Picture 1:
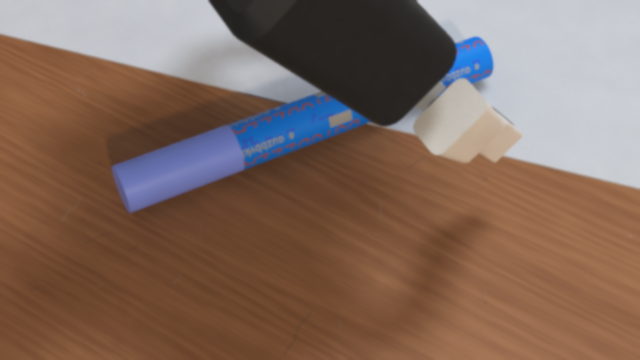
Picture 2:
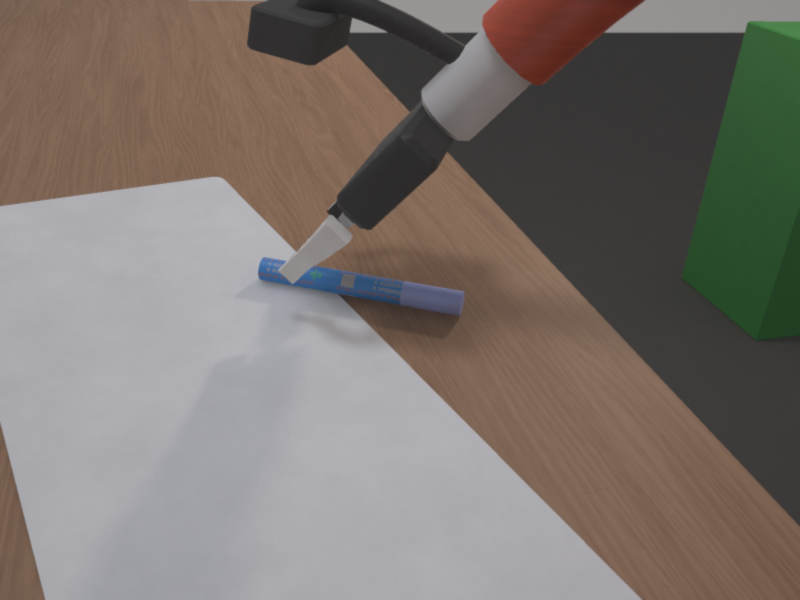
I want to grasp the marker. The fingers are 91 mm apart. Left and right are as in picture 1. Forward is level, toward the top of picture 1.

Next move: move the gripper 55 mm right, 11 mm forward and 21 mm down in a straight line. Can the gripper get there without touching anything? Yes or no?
Yes
